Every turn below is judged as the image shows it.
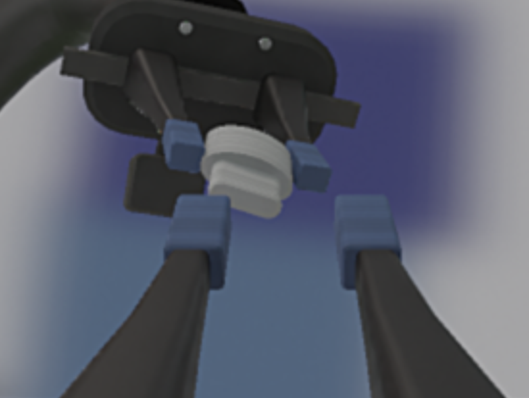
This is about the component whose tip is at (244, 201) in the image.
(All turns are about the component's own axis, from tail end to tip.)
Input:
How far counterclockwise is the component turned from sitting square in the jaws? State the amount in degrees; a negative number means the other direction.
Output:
-4

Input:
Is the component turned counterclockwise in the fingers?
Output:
No

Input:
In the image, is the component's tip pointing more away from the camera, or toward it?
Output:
Toward
